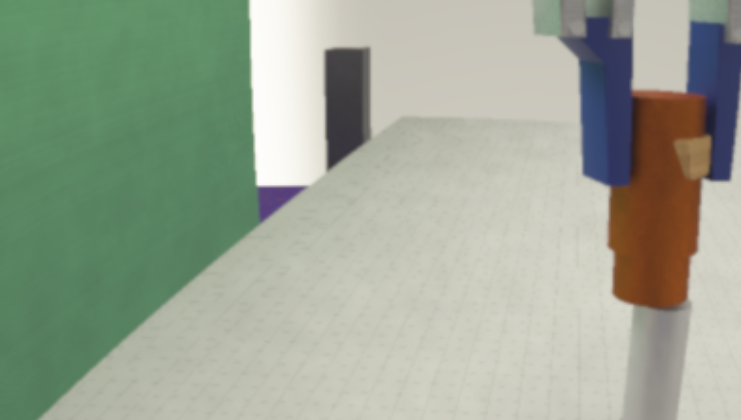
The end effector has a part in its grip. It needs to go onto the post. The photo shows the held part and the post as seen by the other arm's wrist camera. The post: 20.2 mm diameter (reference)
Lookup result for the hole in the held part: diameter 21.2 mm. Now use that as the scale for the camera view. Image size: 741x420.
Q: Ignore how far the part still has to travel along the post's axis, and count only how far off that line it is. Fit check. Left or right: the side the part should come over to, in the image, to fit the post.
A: Right

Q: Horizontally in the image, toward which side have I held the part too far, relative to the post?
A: The left.

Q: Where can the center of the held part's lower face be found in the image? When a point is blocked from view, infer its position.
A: [649, 294]

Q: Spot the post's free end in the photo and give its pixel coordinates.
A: [662, 300]

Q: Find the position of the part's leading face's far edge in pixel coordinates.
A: [651, 283]

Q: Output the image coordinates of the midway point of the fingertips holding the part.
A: [657, 177]

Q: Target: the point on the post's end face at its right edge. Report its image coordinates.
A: [692, 303]

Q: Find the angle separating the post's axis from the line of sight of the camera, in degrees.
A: 70 degrees

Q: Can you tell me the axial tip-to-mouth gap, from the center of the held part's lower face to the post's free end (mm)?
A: 1 mm

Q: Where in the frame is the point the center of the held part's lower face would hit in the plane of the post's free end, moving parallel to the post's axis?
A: [649, 298]

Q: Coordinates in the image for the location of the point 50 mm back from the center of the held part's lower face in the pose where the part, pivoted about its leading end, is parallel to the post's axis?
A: [663, 151]
